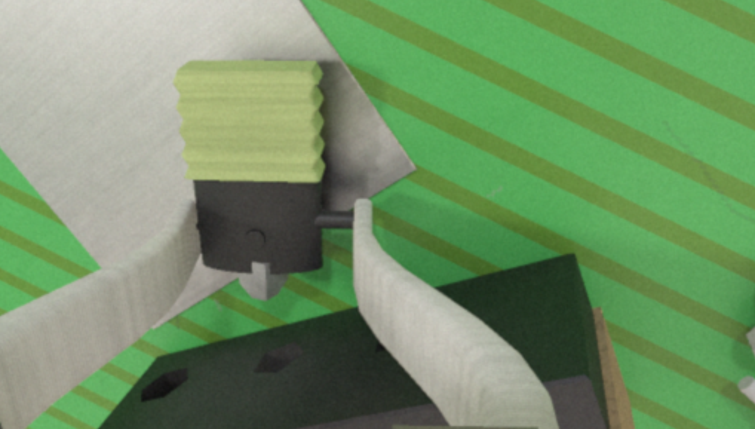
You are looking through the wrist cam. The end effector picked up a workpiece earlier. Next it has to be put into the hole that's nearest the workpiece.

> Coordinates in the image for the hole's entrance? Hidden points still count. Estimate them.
x=278, y=358

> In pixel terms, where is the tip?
x=264, y=294

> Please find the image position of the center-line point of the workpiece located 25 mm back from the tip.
x=257, y=196

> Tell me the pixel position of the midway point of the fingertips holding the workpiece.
x=277, y=224

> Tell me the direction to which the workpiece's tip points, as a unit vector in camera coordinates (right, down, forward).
[0.01, 0.89, 0.45]

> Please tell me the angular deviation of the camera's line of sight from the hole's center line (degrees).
66

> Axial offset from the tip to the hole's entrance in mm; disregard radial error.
15 mm

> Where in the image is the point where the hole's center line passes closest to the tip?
x=252, y=305

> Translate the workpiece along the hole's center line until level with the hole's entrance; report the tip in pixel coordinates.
x=289, y=345

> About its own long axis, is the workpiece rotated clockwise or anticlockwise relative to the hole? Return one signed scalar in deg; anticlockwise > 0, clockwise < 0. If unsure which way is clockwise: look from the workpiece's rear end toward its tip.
8

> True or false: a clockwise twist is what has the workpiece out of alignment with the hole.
False

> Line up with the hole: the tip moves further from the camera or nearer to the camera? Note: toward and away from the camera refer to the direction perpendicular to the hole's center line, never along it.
nearer

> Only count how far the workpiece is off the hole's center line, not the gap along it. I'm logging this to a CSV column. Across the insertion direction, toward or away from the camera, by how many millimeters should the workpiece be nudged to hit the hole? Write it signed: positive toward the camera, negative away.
4

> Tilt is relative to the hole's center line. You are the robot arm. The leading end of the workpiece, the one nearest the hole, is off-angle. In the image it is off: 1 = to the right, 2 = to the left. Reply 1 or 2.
2

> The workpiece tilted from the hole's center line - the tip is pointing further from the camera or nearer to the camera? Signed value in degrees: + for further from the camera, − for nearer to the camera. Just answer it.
13

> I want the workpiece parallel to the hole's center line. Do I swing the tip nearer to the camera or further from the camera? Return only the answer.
nearer
